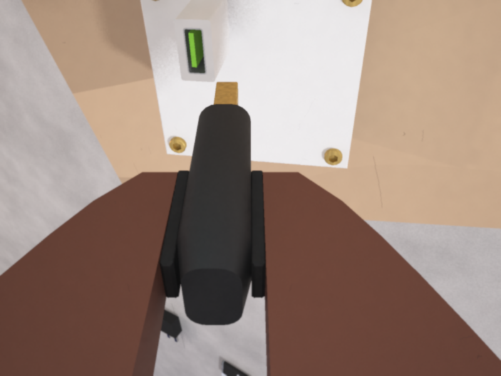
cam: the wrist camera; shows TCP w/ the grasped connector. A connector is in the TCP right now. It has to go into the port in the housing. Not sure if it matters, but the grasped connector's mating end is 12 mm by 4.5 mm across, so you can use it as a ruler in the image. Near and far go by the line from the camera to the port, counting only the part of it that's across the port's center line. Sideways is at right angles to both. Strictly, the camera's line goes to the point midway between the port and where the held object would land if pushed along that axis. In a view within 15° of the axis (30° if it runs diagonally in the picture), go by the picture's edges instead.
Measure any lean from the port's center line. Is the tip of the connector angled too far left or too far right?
Too far left
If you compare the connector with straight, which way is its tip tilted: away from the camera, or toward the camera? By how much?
Away from the camera, 5.1 degrees
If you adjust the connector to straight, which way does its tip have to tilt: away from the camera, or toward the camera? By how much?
Toward the camera, 5.1 degrees
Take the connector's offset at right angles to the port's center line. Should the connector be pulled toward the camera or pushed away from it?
pushed
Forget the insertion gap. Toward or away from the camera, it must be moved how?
Away from the camera
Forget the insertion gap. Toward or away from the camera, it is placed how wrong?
Too much toward the camera
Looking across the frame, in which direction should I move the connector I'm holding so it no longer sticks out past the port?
To the left.
